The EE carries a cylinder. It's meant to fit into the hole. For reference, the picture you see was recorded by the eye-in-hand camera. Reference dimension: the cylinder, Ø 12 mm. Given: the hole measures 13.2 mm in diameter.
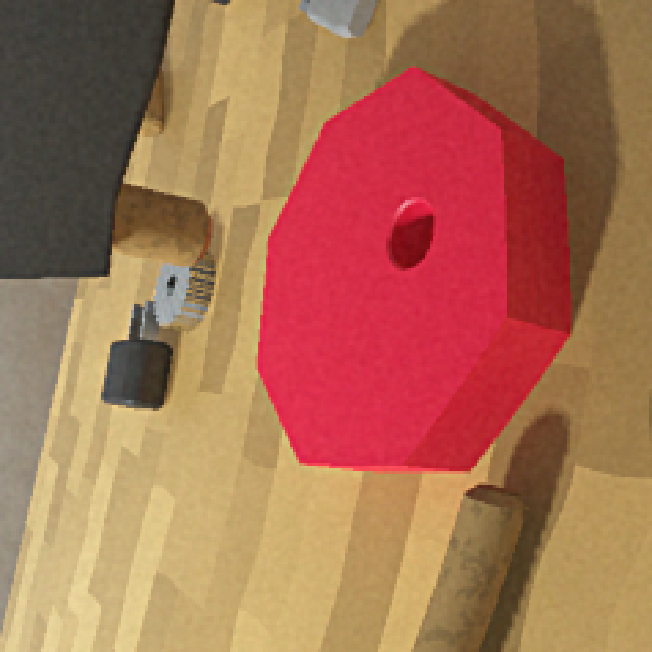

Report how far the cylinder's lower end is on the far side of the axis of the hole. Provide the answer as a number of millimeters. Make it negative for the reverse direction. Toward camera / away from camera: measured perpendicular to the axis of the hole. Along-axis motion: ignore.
5.0

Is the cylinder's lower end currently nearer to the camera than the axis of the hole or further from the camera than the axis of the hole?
Further
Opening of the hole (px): (409, 234)
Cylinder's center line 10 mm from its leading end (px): (150, 224)
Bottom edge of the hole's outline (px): (400, 267)
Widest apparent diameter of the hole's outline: 68 px
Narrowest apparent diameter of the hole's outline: 41 px

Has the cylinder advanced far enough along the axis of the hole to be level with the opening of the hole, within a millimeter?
No
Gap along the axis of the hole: 40.7 mm
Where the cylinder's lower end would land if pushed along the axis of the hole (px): (380, 283)
